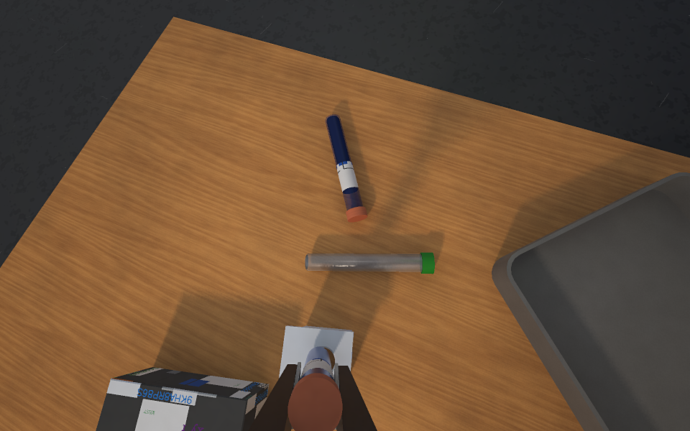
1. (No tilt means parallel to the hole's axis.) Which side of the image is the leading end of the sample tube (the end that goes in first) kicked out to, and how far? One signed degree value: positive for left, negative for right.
9.9°
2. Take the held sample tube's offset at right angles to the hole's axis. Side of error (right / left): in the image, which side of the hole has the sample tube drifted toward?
Left
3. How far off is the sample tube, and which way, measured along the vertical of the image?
1.8 mm toward the top
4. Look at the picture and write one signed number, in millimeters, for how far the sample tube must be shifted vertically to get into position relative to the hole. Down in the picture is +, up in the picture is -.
+1.8 mm
